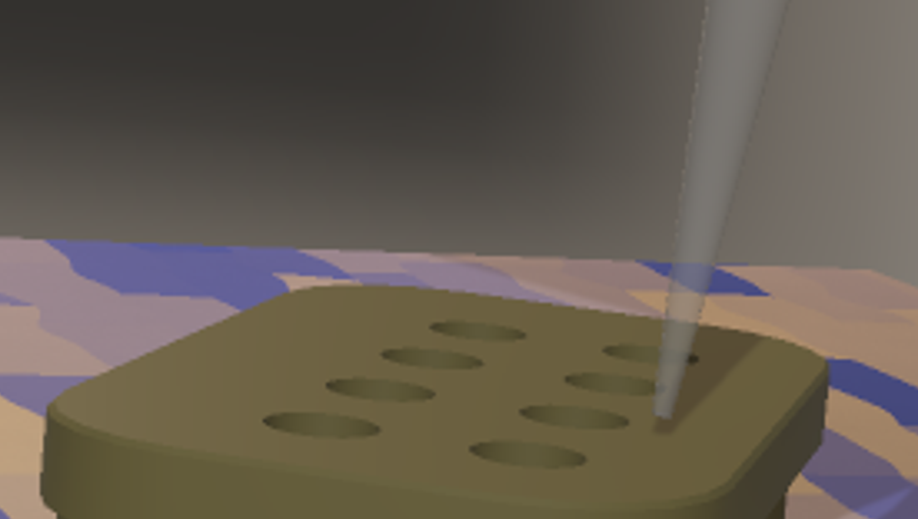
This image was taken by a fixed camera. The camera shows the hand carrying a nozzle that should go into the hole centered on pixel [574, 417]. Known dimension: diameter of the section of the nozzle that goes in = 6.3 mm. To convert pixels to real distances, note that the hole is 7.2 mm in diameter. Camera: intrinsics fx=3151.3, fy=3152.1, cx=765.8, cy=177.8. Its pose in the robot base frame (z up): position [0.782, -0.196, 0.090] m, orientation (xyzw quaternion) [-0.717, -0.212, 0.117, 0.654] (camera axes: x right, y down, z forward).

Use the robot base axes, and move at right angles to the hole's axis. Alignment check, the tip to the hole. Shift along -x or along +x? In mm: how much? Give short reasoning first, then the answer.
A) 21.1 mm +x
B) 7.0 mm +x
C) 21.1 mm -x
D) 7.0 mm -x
Move right ≈ -5.6 mm, along [0.88, 0.48, 0.00]
Move to the far side ≈ 4.3 mm, along [-0.48, 0.88, 0.00]
x: -5.6 × 0.88 + 4.3 × -0.48 = -7.0 mm
Final answer: D
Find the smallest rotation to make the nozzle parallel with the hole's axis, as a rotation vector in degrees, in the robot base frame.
[2, -5, 0]
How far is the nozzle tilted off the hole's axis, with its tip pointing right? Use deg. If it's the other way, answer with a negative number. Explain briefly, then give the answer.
Tip at (661, 414)
20 mm back along its center line: (725, 110)
If it were straight, that would be at (695, 105)
The difference has a component of 30.2 px right
At about 15.85 px/mm, that's 30.2 / 15.85 = 1.9 mm
Its top leans asin(1.9 / 20) = 5° that way, so its tip points left
Final answer: -5
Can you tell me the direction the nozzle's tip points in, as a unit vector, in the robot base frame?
[-0.09, -0.03, -1.00]
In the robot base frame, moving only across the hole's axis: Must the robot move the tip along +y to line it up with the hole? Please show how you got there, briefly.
Move right ≈ -5.6 mm, along [0.88, 0.48, 0.00]
Move to the far side ≈ 4.3 mm, along [-0.48, 0.88, 0.00]
y: -5.6 × 0.48 + 4.3 × 0.88 = 1.1 mm
Final answer: Yes
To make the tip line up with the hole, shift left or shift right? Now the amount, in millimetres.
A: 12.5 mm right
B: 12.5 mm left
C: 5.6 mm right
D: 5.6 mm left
D
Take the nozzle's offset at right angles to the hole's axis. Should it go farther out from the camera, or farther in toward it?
Farther out from the camera, 4.3 mm.
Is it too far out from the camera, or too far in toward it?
Too far in toward the camera, 4.3 mm.
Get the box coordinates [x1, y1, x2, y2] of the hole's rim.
[519, 405, 629, 429]
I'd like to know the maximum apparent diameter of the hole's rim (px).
111 px
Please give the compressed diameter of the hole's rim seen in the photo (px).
22 px
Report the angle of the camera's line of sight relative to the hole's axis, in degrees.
79 degrees
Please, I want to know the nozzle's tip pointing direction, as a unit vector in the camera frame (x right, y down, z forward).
[-0.20, 0.97, 0.13]
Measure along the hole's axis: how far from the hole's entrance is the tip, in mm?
1.6 mm
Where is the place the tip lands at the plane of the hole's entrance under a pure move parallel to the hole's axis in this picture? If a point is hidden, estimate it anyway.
(659, 439)
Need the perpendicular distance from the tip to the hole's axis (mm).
7.0 mm
